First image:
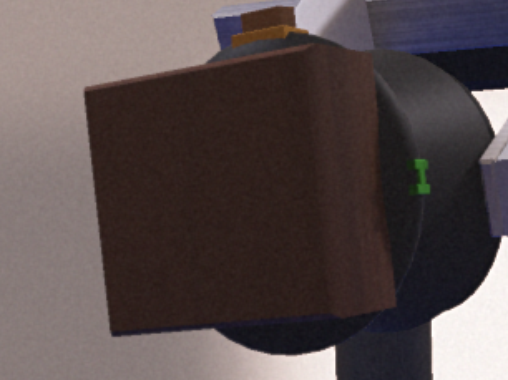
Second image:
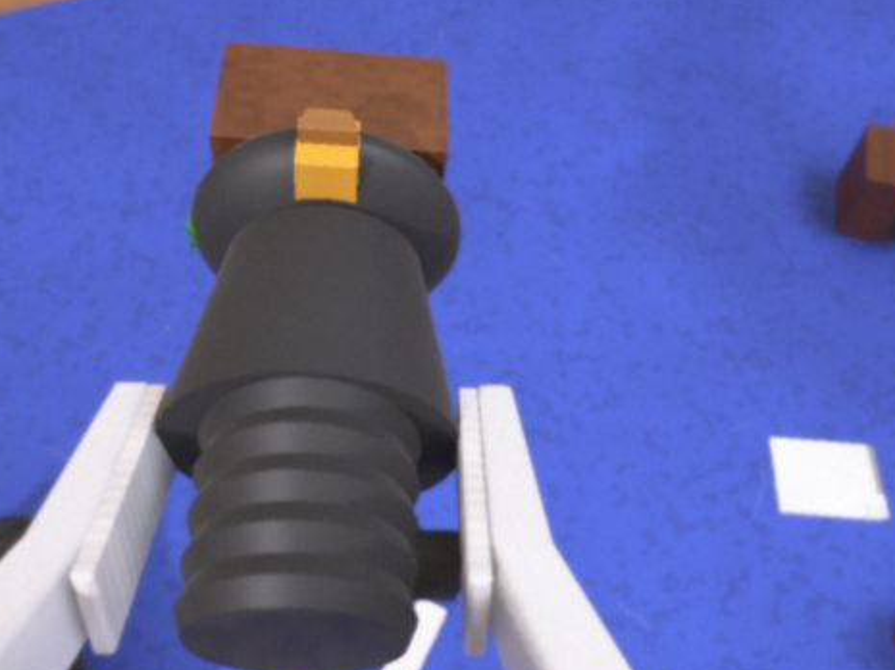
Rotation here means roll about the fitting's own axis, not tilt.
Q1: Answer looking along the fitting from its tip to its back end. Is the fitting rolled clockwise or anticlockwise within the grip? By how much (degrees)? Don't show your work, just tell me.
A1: anticlockwise, 5°
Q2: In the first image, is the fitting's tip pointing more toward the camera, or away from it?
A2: toward
